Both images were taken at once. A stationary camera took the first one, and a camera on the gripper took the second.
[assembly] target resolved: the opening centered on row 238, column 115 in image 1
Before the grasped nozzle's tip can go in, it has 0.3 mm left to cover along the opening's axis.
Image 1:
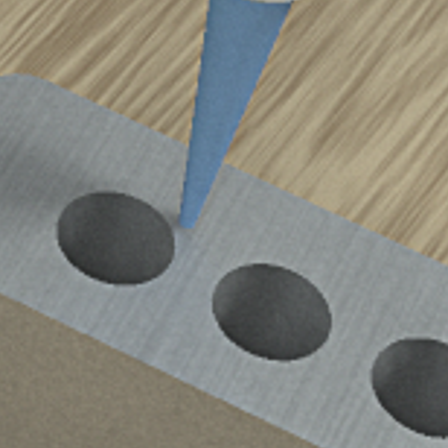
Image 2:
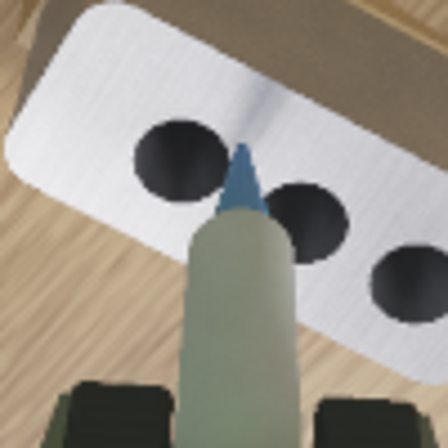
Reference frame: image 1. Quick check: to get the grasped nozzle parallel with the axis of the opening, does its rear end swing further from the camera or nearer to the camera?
Nearer
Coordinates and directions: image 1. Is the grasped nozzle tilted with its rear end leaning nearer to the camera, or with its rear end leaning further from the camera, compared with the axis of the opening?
Further
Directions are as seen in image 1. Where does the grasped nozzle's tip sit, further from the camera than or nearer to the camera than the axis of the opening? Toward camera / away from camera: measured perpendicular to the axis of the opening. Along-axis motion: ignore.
Further
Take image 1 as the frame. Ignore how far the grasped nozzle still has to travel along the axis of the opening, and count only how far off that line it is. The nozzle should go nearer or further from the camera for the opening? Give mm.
Nearer, 4.5 mm.
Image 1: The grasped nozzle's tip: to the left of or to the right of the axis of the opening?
Right
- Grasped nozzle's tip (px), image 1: x=186, y=222
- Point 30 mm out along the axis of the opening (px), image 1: x=178, y=26
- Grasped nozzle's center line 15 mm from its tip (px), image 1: x=219, y=106
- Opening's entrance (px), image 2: x=181, y=162
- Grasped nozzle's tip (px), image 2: x=242, y=149
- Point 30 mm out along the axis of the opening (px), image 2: x=166, y=298
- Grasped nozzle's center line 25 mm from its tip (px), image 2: x=240, y=231
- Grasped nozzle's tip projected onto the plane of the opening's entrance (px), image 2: x=242, y=148
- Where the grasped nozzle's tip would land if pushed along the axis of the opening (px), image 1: x=186, y=224
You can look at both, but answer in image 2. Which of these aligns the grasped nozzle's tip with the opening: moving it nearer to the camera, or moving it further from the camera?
Further
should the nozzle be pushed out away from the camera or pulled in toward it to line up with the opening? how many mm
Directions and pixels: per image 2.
pushed out away from the camera, 2.7 mm
